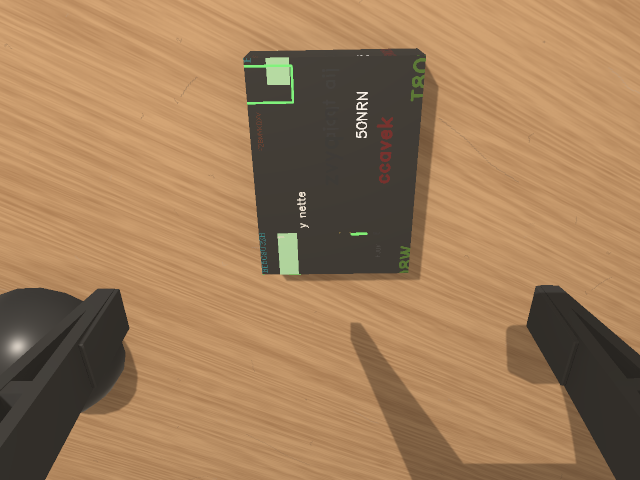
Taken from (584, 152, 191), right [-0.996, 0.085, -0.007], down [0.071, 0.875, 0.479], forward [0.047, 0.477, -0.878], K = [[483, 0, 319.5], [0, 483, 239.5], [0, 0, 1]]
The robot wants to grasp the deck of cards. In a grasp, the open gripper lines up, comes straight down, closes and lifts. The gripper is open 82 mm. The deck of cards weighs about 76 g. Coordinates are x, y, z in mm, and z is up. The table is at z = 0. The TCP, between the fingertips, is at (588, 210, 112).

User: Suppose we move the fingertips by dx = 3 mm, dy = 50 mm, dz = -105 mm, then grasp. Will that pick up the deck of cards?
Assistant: Yes
